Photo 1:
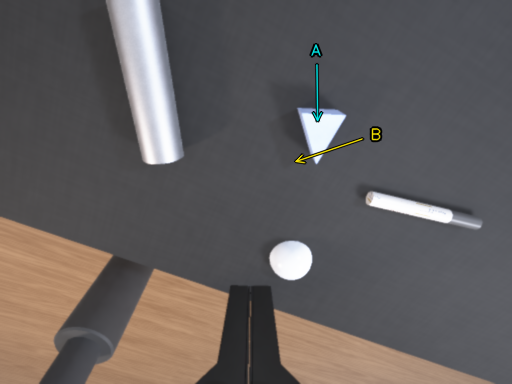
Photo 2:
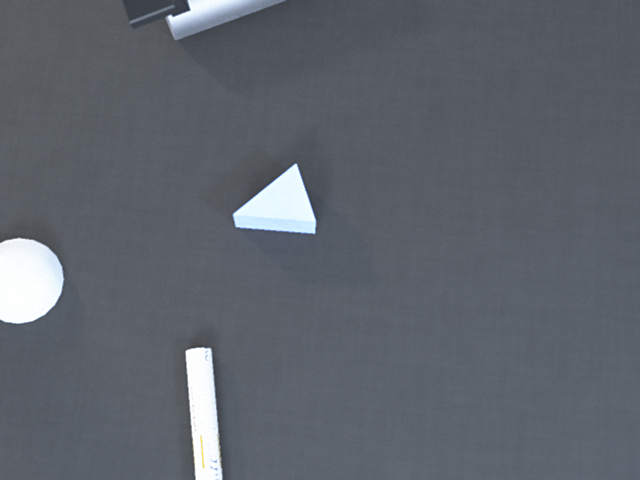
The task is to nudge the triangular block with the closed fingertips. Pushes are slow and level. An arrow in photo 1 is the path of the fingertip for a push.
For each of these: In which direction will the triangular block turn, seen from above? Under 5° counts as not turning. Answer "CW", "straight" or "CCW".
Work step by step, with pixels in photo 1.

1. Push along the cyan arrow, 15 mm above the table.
Center of mass: [318, 128]
Path: [316, 64] to [317, 120]
The line of the push goes through the center of mass.
That leaves almost no lever to turn it.
Answer: straight
